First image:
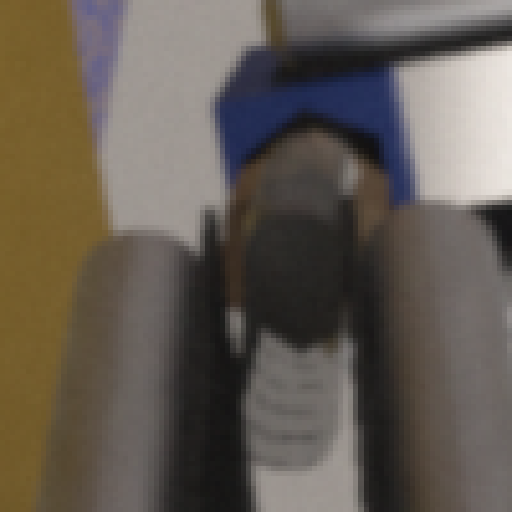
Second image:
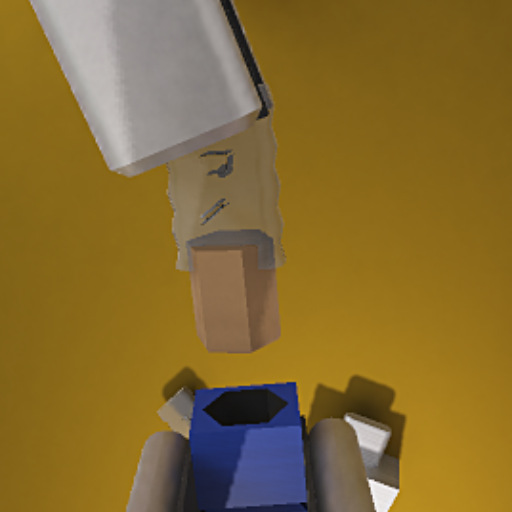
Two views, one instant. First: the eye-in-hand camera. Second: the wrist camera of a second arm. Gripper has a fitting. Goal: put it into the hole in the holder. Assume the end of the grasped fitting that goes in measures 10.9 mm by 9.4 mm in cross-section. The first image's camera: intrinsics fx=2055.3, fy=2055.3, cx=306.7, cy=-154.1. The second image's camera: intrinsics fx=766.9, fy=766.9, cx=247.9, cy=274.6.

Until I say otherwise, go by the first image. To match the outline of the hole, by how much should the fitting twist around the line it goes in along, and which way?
Anticlockwise, 12.8°.
